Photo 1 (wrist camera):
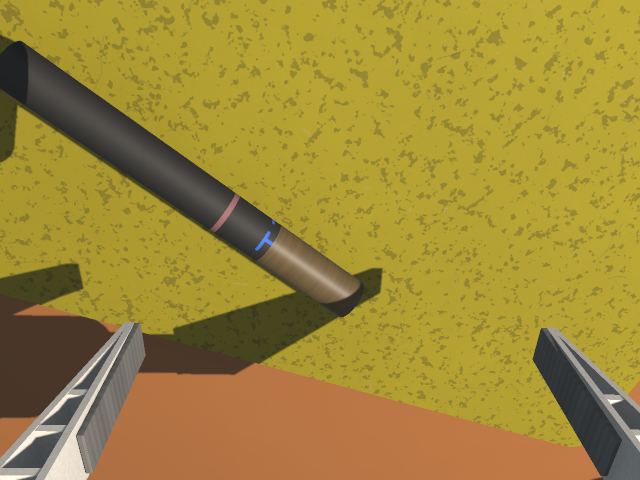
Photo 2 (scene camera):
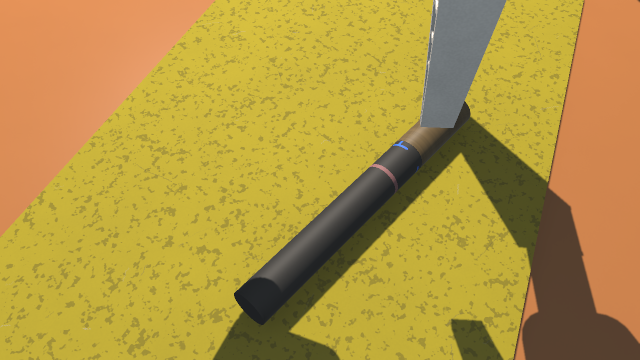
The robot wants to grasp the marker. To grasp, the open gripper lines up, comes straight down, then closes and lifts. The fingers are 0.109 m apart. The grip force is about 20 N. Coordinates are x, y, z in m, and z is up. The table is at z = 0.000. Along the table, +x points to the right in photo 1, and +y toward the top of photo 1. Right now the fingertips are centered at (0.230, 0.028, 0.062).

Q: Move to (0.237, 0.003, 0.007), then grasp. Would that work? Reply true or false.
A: false
